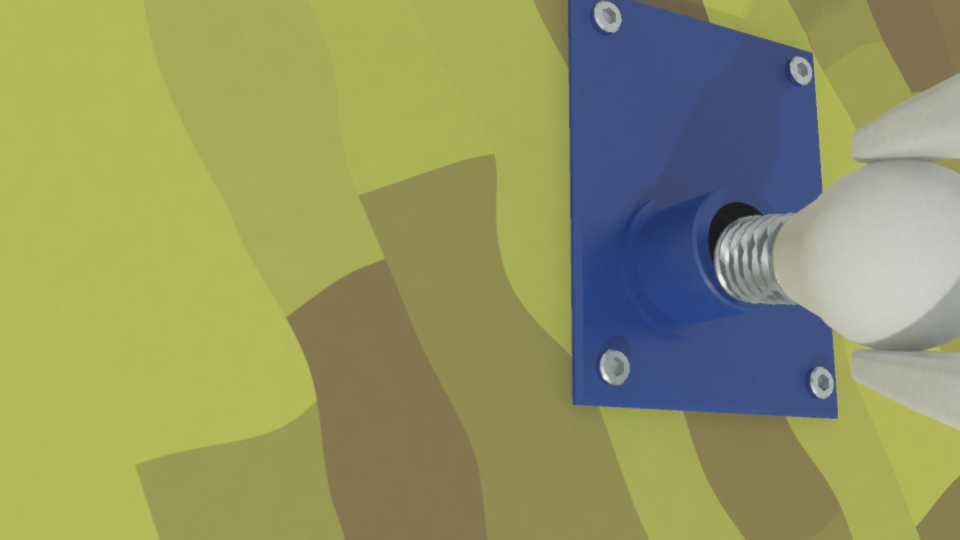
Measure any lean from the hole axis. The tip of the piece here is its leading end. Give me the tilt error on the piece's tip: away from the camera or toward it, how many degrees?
Away from the camera, 6°

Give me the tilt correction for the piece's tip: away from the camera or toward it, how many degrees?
Toward the camera, 6°

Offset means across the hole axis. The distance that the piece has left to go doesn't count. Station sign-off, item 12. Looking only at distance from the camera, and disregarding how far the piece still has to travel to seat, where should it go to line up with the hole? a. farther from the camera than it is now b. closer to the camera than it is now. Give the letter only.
a

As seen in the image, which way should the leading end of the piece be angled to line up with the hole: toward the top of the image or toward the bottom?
bottom

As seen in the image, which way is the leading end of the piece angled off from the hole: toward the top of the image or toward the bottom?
top

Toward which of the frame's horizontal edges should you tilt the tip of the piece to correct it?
Toward the bottom edge

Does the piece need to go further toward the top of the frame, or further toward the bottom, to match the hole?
Further toward the top
